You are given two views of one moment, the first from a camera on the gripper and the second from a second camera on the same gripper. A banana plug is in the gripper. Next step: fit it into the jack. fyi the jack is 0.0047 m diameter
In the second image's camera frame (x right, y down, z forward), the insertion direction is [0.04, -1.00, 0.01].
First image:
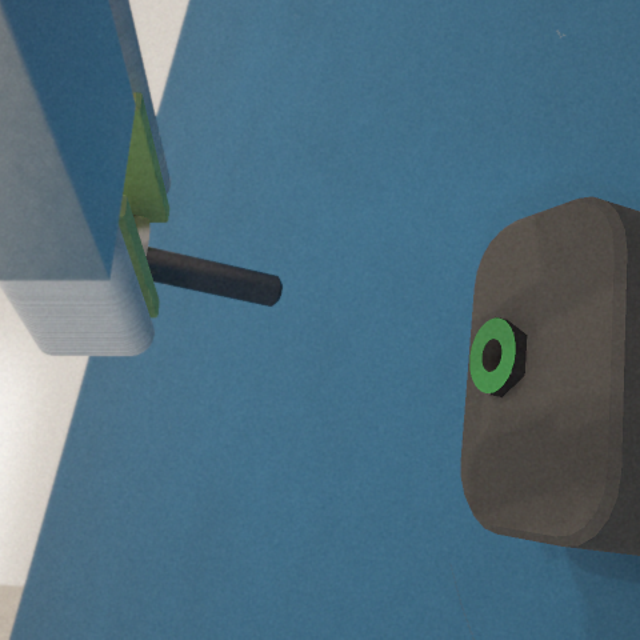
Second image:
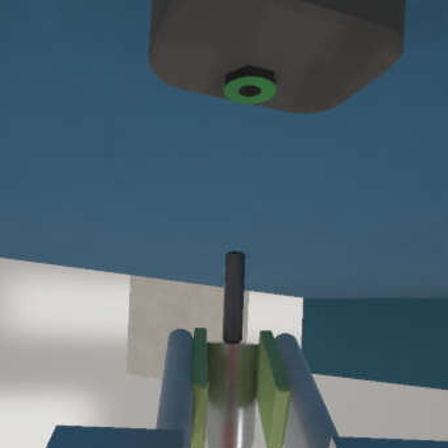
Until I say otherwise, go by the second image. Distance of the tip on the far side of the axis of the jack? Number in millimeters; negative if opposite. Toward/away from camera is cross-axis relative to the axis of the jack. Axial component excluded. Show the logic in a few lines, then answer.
The second image: tip at x=235, y=252, jack at x=249, y=90
The first image: tip at x=278, y=292, jack at x=491, y=355
Let g be the gap along the axis, d the offset away from the second image's camera, and s the offset to the right in the second image
s ≈ -1.5 mm
In the second image it looks 28.5 mm out along the axis: 0.89 g + 0.46 d = 28.5
In the first image it looks -2.1 mm across the axis (down is positive): 0.58 d + 0.81 s = -2.1
Solving: g = 32.8 mm, d = -1.5 mm
Final answer: -1.5
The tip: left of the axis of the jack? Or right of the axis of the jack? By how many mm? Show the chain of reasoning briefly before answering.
Tip at x=235, y=252, jack at x=249, y=90
Gap along the axis ≈ 33.0 mm
Pushed straight in, it lands at x=242, y=87
Its miss has a component of 7.6 px left
Scale that way ≈ 5.0 px/mm
Offset = 7.6 / 5.0 = 1.5 mm
Final answer: Left, 1.5 mm
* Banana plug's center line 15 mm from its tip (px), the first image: x=161, y=266
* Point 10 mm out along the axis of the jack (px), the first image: x=430, y=342
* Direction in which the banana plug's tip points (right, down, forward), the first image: [0.91, 0.22, 0.35]
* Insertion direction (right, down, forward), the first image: [0.91, 0.23, 0.35]
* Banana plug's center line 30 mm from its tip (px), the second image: x=229, y=403
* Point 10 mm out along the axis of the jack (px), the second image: x=247, y=140
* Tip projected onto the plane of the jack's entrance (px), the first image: x=496, y=340
